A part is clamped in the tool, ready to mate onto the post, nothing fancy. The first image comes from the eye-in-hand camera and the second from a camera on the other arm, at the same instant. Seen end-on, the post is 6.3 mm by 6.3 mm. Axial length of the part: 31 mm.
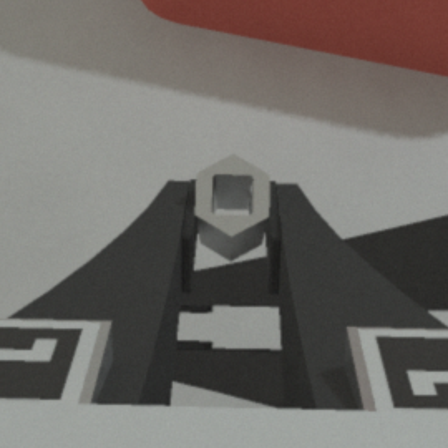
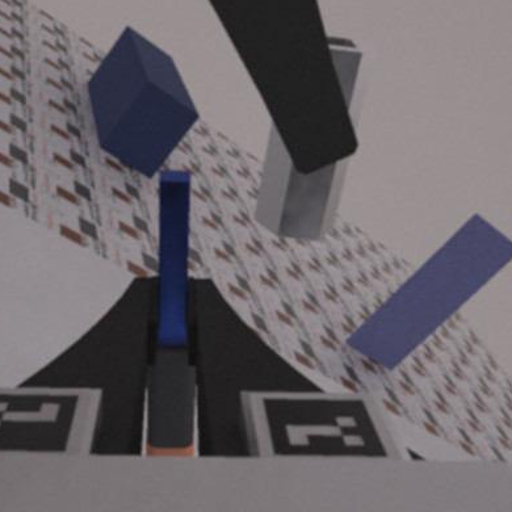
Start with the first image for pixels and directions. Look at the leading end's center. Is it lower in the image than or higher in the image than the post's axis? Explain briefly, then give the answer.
Leading end at (231, 226), post at (102, 330)
Gap along the axis ≈ 0.8 mm
Pushed straight on, it lands at (231, 226)
Its miss has a component of 103.6 px up in the image
Scale that way ≈ 5.12 px/mm
Offset = 103.6 / 5.12 = 20.2 mm
Answer: higher
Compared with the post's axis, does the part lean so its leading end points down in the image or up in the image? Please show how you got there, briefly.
Leading end at (231, 226)
30 mm back along its center line: (232, 196)
If it were straight, that would be at (231, 213)
The difference has a component of 18.0 px up in the image
At about 6.03 px/mm, that's 18.0 / 6.03 = 3.0 mm
Its back end leans asin(3.0 / 30) = 6° that way, so its leading end points down in the image
Answer: down
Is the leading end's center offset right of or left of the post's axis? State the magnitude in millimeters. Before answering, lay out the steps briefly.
Leading end at (231, 226), post at (102, 330)
Gap along the axis ≈ 0.8 mm
Pushed straight on, it lands at (231, 226)
Its miss has a component of 128.4 px right
Scale that way ≈ 5.11 px/mm
Offset = 128.4 / 5.11 = 25.1 mm
Answer: right, 25.1 mm
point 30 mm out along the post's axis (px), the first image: (78, 337)
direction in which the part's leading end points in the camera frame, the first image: [-0.01, 0.18, 0.98]
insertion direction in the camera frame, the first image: [0.00, 0.08, 1.00]
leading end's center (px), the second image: (293, 225)
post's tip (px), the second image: (175, 175)
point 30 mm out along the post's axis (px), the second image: (177, 19)
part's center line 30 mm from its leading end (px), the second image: (330, 48)
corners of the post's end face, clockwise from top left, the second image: (159, 169), (190, 170), (190, 181), (158, 181)
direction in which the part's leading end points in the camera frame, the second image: [-0.12, 0.86, 0.50]
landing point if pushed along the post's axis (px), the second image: (292, 229)
